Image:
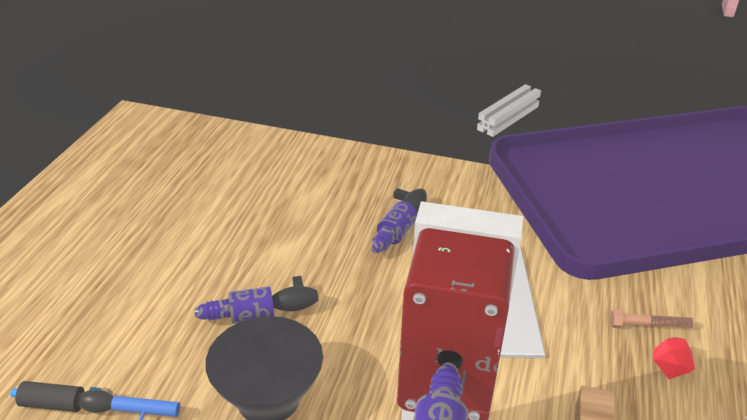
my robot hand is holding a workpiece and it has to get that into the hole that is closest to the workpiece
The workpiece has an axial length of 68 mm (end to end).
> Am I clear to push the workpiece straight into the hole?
Not yet. Move the workpiece 3.7 mm towards the camera. Then slide it straight in.
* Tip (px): [449, 367]
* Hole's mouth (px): [449, 359]
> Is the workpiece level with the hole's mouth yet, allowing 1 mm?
Yes
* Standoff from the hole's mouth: 0.1 mm
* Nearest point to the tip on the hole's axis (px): [449, 360]
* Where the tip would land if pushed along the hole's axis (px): [449, 366]
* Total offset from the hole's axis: 3.7 mm
